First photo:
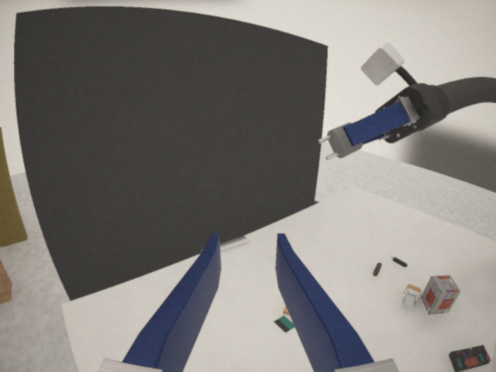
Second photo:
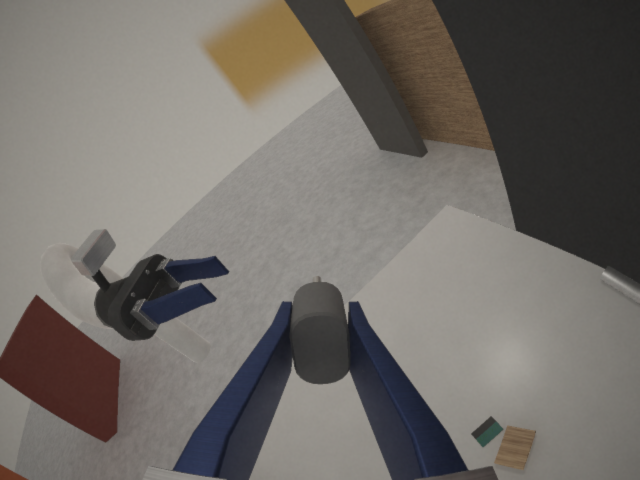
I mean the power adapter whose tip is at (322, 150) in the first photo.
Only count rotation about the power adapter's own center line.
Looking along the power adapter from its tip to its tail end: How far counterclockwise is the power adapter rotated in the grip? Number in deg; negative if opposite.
-5.0
